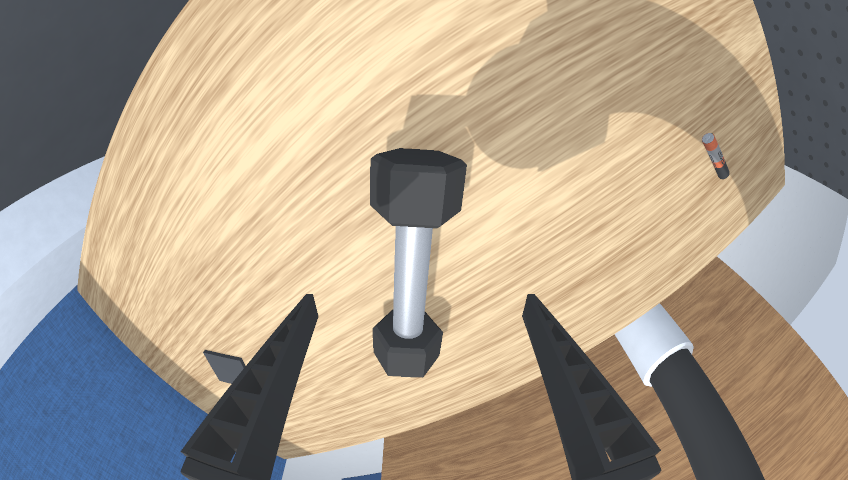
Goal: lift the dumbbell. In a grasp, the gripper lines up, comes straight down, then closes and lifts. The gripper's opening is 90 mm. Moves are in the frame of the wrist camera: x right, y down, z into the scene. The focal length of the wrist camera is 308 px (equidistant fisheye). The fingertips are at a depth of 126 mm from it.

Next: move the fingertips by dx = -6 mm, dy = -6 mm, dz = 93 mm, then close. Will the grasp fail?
No

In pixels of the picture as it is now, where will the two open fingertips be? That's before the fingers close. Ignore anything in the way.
[350, 271] and [475, 271]

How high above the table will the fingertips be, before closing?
22 mm

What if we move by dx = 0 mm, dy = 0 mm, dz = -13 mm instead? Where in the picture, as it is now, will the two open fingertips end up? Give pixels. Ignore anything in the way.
[304, 312] and [535, 312]

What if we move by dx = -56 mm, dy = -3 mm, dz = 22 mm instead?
[236, 285] and [397, 291]

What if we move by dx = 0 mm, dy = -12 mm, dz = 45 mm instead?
[342, 268] and [500, 268]

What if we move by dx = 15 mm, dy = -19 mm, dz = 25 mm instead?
[359, 258] and [537, 257]

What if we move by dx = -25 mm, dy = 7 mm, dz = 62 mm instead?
[312, 294] and [454, 296]

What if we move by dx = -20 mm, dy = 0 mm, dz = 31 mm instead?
[300, 292] and [468, 294]

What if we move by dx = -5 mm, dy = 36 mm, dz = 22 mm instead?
[325, 361] and [498, 363]

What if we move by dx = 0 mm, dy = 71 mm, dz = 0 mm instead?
[329, 440] and [511, 440]
